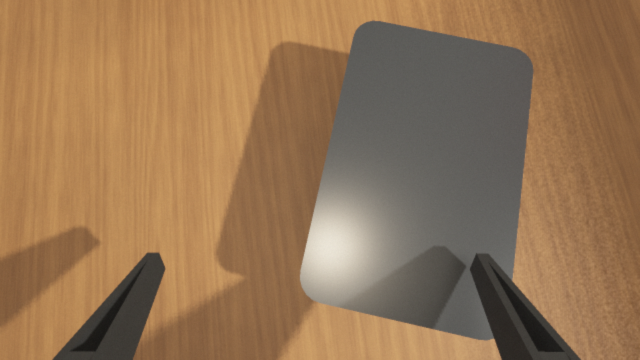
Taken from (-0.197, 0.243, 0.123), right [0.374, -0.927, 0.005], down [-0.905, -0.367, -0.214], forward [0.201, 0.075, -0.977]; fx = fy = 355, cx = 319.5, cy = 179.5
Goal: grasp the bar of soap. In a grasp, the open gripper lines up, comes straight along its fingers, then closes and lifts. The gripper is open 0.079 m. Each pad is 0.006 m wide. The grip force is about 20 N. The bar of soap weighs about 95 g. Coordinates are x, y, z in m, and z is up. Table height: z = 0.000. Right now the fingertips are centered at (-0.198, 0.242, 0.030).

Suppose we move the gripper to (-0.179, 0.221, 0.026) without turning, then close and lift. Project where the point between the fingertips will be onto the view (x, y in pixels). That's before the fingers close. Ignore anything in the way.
(416, 223)

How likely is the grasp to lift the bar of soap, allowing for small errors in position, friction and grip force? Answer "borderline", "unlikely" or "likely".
borderline

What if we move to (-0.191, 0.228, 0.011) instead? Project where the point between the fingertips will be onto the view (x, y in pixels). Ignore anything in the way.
(369, 255)

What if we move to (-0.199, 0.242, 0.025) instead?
(317, 265)
